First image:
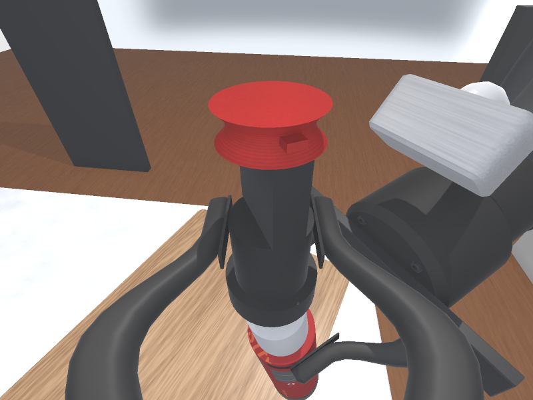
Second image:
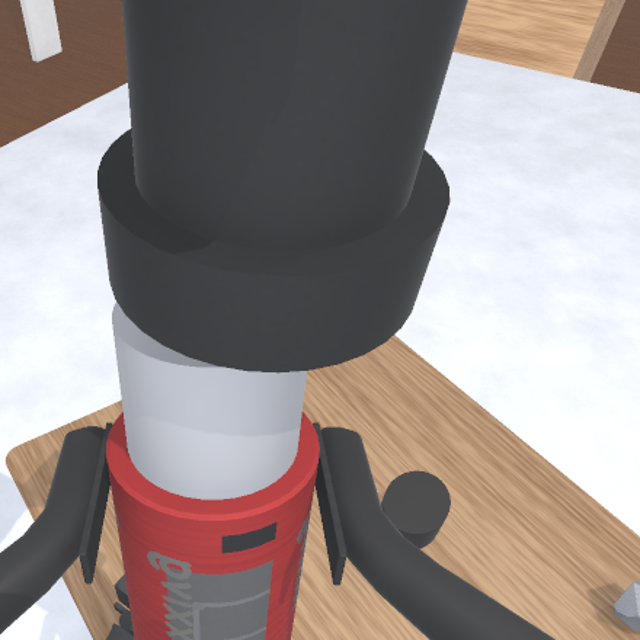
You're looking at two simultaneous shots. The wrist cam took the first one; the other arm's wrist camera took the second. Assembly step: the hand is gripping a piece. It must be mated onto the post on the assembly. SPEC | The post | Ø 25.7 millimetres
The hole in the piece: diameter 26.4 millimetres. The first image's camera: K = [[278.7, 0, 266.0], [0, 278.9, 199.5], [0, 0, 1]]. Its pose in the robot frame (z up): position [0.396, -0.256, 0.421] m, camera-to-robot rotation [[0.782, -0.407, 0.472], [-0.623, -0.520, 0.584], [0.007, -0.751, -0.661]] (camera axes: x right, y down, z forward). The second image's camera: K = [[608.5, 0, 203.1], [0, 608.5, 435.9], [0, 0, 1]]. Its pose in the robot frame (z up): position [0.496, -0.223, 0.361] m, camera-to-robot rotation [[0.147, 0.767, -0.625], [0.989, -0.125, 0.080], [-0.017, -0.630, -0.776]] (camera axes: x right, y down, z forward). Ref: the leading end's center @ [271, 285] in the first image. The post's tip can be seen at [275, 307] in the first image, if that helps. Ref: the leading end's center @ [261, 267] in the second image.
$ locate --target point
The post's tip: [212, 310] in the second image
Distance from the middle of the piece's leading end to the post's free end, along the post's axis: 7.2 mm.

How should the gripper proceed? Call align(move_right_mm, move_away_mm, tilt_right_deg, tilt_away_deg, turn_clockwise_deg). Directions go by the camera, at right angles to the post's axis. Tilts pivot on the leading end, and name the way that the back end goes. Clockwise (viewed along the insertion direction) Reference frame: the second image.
align(-5.9, 2.5, -2, 10, 0)
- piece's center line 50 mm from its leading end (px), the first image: [270, 190]
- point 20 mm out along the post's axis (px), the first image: [268, 285]
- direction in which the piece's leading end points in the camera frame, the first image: [0.01, 0.77, 0.64]
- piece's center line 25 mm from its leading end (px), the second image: [287, 17]
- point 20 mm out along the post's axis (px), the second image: [212, 142]
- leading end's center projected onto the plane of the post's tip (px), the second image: [258, 321]
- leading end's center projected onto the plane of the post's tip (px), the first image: [273, 293]
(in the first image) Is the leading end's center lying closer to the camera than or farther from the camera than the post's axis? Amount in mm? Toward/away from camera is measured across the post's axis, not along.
farther, 6 mm
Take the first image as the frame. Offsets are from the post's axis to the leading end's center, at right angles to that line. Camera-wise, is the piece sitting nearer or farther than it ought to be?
farther
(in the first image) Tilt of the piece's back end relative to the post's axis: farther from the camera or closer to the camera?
farther
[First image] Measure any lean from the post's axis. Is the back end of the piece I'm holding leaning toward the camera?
No.
